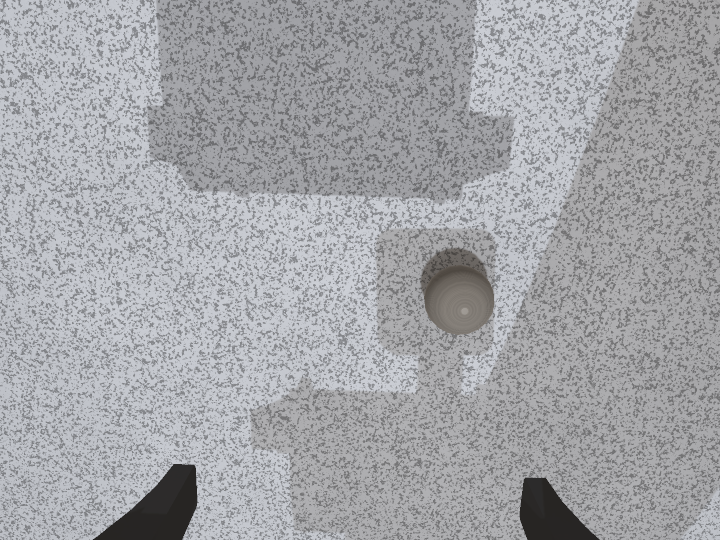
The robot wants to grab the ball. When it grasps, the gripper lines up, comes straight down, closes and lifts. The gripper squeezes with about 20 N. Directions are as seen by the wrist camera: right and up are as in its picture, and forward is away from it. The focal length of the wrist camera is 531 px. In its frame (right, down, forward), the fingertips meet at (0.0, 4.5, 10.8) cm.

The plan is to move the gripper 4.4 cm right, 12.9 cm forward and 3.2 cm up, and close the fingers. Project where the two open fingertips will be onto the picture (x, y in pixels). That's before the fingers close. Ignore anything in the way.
(383, 295) and (531, 300)

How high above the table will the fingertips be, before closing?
1.1 cm

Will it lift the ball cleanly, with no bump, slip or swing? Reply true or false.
true
